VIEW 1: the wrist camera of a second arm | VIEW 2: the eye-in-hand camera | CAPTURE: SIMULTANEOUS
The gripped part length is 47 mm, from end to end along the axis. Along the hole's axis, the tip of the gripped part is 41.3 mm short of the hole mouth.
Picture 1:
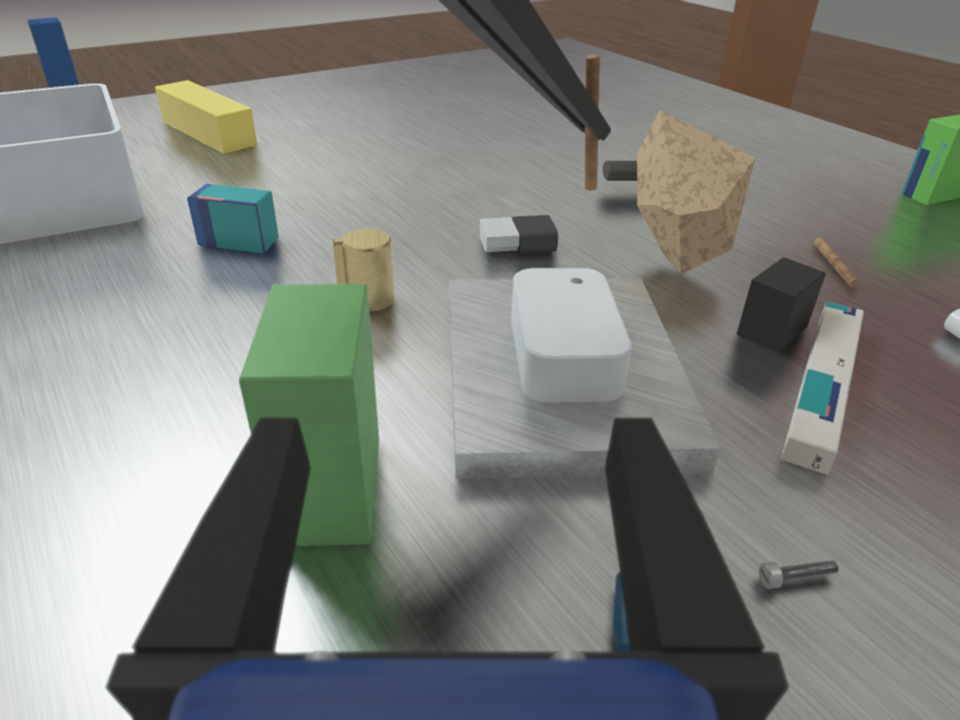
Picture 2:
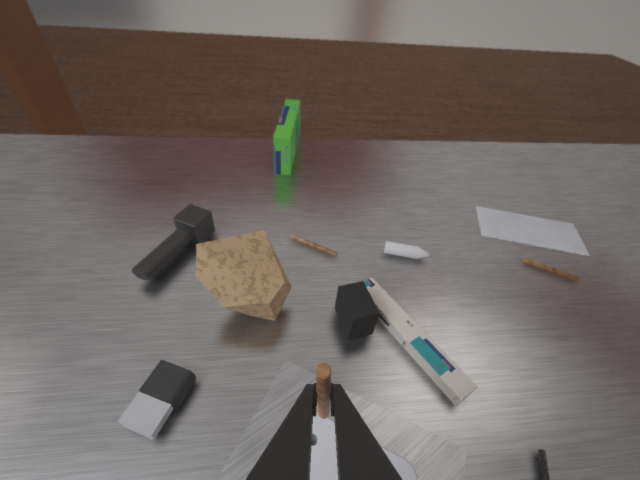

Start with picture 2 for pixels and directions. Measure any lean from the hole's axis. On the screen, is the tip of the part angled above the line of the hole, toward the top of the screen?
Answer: Yes

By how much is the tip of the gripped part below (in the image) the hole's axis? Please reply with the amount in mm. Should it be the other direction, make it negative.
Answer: 0.6

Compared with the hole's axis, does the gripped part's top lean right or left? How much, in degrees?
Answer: left, 4 degrees

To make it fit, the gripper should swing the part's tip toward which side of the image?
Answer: Left
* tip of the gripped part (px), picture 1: [590, 188]
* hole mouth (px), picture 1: [577, 280]
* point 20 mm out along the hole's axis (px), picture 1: [582, 236]
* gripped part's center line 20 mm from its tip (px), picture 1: [591, 135]
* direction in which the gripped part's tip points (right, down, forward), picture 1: [0.07, 0.83, 0.56]
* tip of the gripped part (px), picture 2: [323, 412]
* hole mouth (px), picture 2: [312, 439]
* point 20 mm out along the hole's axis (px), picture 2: [314, 427]
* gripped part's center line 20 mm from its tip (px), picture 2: [323, 397]
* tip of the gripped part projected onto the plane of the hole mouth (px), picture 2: [317, 441]
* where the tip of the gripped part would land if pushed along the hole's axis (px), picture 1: [579, 283]
